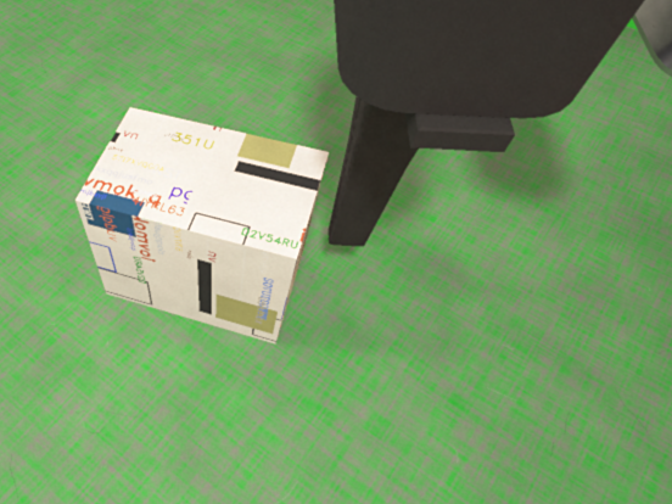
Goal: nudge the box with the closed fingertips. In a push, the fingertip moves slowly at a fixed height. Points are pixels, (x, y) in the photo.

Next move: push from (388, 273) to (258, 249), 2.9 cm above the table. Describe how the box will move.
It slides along with almost no turn.
